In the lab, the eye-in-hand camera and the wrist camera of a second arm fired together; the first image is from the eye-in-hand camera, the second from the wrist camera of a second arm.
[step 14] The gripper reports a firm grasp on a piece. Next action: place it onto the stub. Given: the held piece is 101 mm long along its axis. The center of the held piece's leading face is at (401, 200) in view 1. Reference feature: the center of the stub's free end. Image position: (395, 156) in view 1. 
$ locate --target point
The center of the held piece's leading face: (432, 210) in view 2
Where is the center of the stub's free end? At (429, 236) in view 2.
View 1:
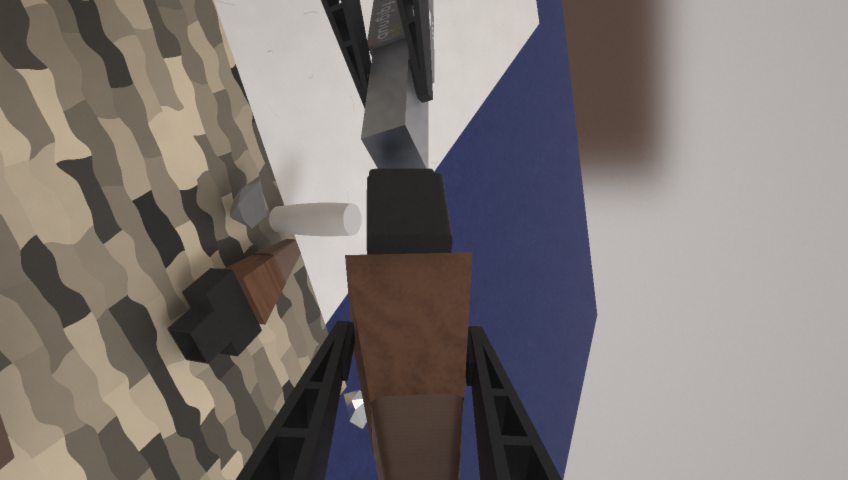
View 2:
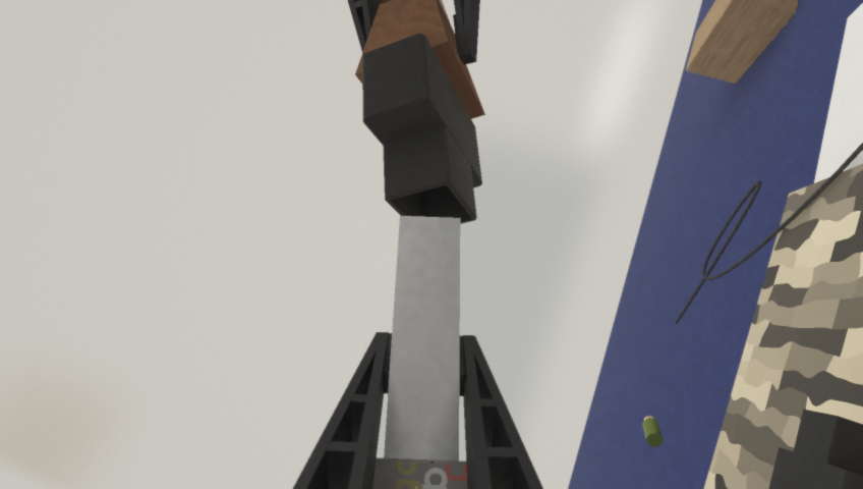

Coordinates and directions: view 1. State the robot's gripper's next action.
Tilt the piece's tail end 4° left and 4° farther from the camera, pivoting on its leading end. Turn it 23° counterclockwise, as seen from its tail end. Shift the piece 2.5 mm left and 7.0 mm closer to the camera. Then slide it straight on.
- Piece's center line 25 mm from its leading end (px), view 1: (404, 257)
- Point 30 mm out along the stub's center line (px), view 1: (391, 224)
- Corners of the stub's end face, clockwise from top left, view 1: (360, 138), (405, 124), (428, 172), (386, 184)
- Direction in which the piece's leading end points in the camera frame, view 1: [-0.07, -0.69, 0.72]
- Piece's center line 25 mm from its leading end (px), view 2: (427, 137)
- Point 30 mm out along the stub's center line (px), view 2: (432, 143)
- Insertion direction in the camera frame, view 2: [-0.03, 0.88, -0.47]
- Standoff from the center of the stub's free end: 12.5 mm
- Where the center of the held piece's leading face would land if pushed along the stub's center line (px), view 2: (431, 249)
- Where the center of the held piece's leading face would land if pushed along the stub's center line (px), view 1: (402, 173)

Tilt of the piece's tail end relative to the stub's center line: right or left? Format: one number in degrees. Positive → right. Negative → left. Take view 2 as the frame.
-6

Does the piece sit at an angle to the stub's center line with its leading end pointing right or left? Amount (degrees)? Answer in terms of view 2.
6° right
